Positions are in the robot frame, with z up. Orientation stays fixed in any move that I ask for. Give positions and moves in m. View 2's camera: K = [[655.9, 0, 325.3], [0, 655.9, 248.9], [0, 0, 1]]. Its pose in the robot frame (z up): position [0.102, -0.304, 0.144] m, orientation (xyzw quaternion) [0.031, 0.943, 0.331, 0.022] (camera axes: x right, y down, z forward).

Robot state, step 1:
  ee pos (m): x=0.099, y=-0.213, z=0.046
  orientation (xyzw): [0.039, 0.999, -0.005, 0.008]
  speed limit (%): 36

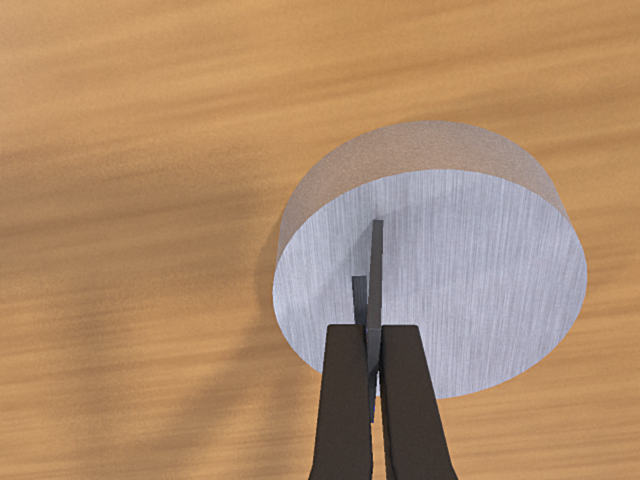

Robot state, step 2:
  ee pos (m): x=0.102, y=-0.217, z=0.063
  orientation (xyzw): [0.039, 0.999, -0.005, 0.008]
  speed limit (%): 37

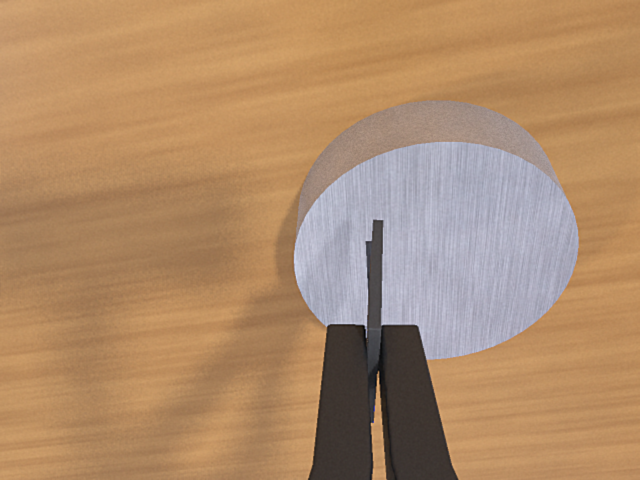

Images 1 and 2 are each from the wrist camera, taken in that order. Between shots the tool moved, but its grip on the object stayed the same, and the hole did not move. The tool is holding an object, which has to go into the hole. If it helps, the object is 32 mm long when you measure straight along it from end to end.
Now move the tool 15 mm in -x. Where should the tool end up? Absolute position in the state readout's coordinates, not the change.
x=0.087, y=-0.217, z=0.063
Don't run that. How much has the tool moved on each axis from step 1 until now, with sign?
x=0.003, y=-0.004, z=0.017
